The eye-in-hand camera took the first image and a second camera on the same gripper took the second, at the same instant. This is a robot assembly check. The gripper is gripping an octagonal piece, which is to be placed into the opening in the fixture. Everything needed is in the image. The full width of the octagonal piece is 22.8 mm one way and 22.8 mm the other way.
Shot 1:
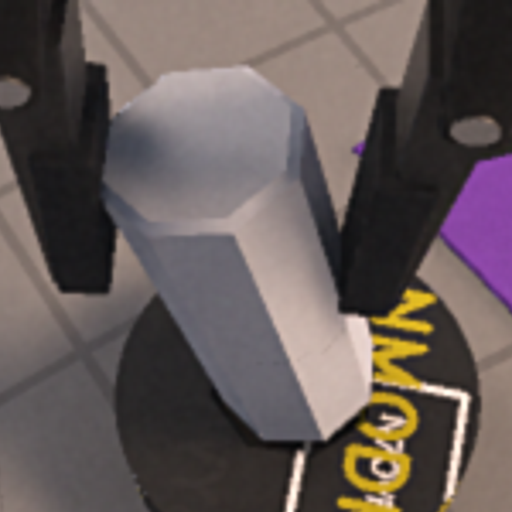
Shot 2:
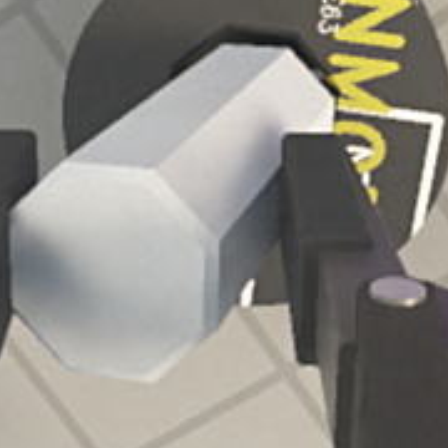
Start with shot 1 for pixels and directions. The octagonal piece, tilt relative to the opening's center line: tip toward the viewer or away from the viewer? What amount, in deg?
toward, 2 degrees

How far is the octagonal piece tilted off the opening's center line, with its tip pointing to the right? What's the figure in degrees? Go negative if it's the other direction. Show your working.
Tip at [299, 375]
50 mm back along its center line: [227, 211]
If it were straight, that would be at [303, 221]
The difference has a component of 76.0 px to the left
At about 8.48 px/mm, that's 76.0 / 8.48 = 9.0 mm
Its tail end leans asin(9.0 / 50) = 10° that way, so its tip points to the right
Final answer: 10
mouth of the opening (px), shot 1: [293, 379]
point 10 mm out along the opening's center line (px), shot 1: [294, 355]
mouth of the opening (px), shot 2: [250, 110]
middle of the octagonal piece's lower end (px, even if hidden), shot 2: [255, 123]
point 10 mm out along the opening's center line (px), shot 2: [246, 129]
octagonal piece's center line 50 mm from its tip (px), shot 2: [150, 231]
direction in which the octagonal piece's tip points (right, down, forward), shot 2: [0.28, -0.30, 0.91]
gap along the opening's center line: 3.9 mm
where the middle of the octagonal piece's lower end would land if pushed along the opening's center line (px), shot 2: [257, 116]
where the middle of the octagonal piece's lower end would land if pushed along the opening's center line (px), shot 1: [299, 384]
